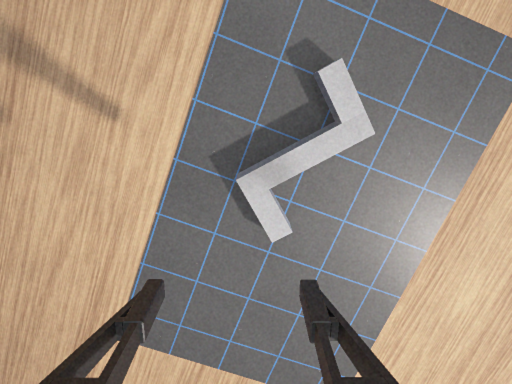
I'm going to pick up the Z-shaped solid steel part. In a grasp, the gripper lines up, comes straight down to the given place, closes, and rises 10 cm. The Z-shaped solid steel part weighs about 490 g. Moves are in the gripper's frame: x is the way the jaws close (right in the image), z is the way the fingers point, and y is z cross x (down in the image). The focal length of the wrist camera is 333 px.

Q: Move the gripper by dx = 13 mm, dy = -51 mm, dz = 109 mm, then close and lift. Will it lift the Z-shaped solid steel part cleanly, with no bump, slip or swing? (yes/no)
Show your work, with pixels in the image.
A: Open fingertips: (214, 148) and (300, 149)
Their height above the table: 0 mm
Way in: a finger hits the Z-shaped solid steel part at (305, 159).
Answer: no
